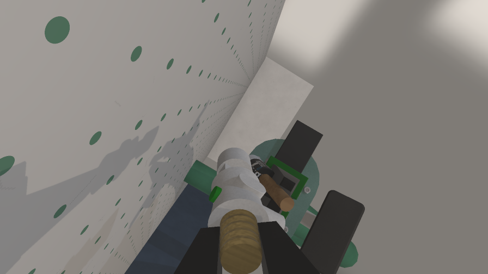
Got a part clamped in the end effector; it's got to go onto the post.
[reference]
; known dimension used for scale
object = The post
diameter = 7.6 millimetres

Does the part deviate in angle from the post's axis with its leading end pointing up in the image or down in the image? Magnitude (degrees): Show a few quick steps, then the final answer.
Leading end at (233, 162)
50 mm back along its center line: (240, 250)
If it were straight, that would be at (275, 221)
The difference has a component of 27.5 px down in the image
At about 3.55 px/mm, that's 27.5 / 3.55 = 7.7 mm
Its tail end leans asin(7.7 / 50) = 9° that way, so its leading end points up in the image
Final answer: up, 9°
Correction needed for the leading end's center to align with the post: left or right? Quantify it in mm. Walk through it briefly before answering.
Leading end at (233, 162), post at (287, 204)
Gap along the axis ≈ 1.8 mm
Pushed straight on, it lands at (233, 161)
Its miss has a component of 55.1 px left
Scale that way ≈ 2.03 px/mm
Offset = 55.1 / 2.03 = 27.1 mm
Final answer: right, 27.1 mm
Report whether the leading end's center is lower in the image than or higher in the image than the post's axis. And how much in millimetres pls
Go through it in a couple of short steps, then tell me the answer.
Leading end at (233, 162), post at (287, 204)
Gap along the axis ≈ 1.8 mm
Pushed straight on, it lands at (233, 161)
Its miss has a component of 48.9 px up in the image
Scale that way ≈ 1.99 px/mm
Offset = 48.9 / 1.99 = 24.6 mm
Final answer: higher, 24.6 mm
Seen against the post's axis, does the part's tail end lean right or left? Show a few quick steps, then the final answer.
Leading end at (233, 162)
50 mm back along its center line: (240, 250)
If it were straight, that would be at (275, 221)
The difference has a component of 33.3 px left
At about 3.83 px/mm, that's 33.3 / 3.83 = 8.7 mm
Its tail end leans asin(8.7 / 50) = 10° that way, so its leading end points right
Final answer: left
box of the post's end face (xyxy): [280, 197, 294, 211]
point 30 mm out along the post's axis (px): (319, 240)
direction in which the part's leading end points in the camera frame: [-0.07, -0.35, 0.93]
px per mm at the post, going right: 1.9
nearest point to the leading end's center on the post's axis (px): (288, 206)
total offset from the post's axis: 36.7 mm
